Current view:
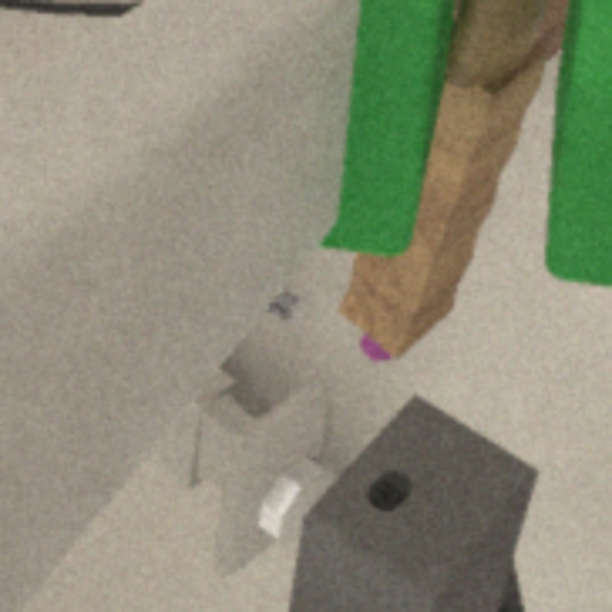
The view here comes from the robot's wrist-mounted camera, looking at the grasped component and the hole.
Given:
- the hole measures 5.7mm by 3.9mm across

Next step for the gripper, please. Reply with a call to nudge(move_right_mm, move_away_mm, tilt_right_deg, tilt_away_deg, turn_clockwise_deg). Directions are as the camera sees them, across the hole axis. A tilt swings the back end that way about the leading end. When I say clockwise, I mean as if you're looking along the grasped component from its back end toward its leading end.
nudge(3.7, 0.4, -6, 3, -4)

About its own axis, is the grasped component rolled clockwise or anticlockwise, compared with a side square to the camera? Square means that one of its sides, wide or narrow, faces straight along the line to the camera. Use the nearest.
Clockwise

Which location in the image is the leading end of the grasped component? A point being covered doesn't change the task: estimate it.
x=383, y=342

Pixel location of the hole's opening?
x=390, y=490

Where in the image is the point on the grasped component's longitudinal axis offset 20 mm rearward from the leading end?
x=428, y=216

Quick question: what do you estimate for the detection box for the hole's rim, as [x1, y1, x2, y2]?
[367, 470, 412, 511]

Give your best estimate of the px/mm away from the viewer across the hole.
7.6

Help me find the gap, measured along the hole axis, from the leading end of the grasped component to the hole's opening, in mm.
24.4

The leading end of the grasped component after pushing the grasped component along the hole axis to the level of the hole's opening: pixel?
x=356, y=487
